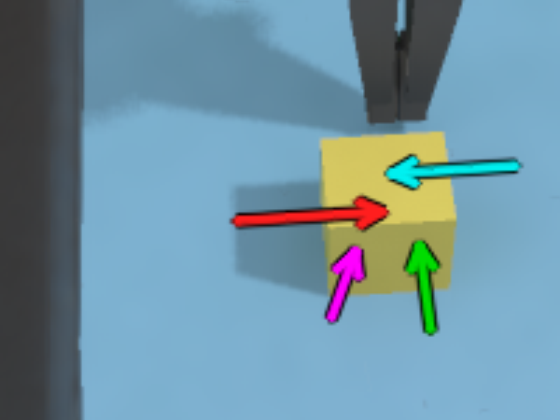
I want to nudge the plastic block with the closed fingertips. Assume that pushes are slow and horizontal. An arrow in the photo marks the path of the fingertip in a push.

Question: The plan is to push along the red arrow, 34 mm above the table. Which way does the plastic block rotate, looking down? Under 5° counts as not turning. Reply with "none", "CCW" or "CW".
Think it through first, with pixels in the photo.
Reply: The push goes from (237, 220) to (382, 211).
In the photo, it goes mostly right.
The center of mass is at (385, 215). Projected to the push's height, it's at (386, 187).
The push's line passes below the center of mass.
Pushing right, below the center of mass, turns it counterclockwise.
Answer: CCW
